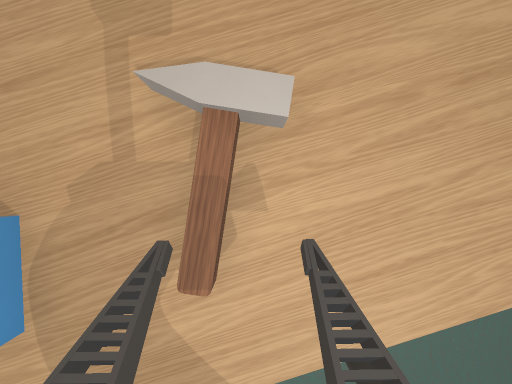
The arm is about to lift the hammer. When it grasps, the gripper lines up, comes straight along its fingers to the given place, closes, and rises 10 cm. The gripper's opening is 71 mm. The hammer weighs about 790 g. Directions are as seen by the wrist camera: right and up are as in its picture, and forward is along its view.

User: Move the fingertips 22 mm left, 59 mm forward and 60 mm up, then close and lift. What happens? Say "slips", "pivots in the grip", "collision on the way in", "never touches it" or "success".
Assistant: pivots in the grip

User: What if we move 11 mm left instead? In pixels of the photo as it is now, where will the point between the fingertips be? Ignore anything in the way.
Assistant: [215, 244]

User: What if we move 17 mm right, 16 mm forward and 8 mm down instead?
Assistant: [266, 250]
